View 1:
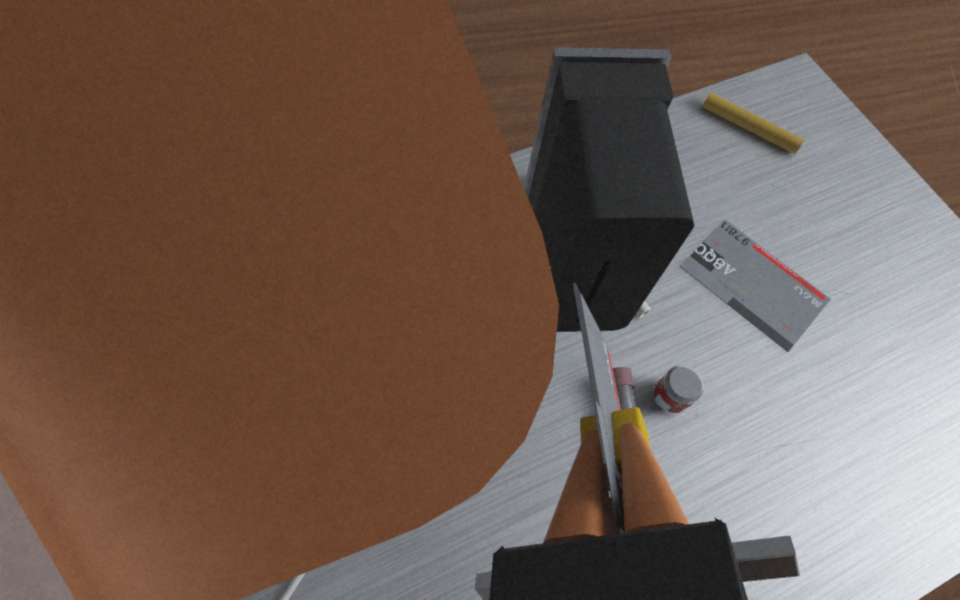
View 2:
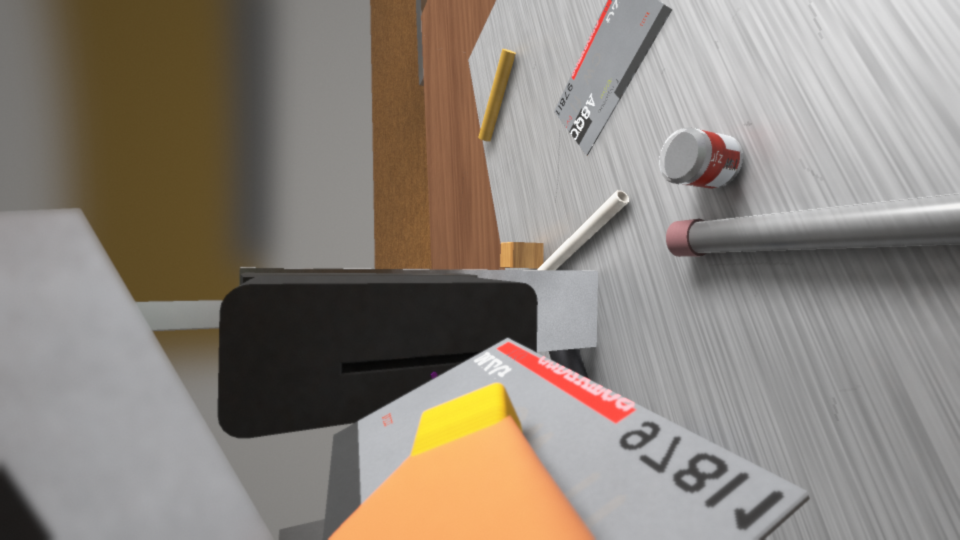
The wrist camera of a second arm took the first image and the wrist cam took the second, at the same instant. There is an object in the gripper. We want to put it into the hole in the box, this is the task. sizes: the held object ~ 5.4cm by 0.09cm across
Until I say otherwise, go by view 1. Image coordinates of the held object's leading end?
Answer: (592,317)
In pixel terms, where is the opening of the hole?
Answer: (591,295)
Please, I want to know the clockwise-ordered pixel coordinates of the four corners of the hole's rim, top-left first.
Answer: (604,262), (612,262), (581,322), (575,322)
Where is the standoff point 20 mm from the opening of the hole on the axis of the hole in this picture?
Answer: (598,339)
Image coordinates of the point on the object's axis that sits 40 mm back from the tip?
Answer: (609,409)
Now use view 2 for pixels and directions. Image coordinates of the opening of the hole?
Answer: (434,360)
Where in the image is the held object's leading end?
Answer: (426,384)
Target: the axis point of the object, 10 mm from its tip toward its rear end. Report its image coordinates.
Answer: (433,395)
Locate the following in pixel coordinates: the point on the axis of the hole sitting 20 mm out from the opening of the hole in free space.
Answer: (457,377)
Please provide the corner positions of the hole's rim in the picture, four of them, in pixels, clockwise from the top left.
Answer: (341,363), (511,349), (511,357), (341,373)
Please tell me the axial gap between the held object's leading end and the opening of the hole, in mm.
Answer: 13.3 mm
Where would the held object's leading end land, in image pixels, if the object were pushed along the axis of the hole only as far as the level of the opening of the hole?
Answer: (413,372)
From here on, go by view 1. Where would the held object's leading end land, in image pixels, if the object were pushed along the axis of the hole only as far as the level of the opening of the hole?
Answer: (587,288)
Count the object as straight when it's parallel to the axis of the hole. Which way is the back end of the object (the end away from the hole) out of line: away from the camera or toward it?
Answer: Toward it
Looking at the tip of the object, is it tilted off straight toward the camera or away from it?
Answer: Away
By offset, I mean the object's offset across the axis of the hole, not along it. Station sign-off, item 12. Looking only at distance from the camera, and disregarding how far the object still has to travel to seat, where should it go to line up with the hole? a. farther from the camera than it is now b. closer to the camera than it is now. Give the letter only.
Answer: a
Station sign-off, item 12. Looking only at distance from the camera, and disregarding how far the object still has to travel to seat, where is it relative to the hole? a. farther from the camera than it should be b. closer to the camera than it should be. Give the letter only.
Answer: b
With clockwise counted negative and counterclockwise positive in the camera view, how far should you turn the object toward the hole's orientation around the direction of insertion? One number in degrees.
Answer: -26°
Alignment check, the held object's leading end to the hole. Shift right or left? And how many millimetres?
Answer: Right, 1.2 mm
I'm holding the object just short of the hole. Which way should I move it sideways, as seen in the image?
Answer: Right.
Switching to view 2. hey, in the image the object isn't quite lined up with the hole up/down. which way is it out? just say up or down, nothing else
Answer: down
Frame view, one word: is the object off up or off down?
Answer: down
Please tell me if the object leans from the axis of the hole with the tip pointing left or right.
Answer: Right
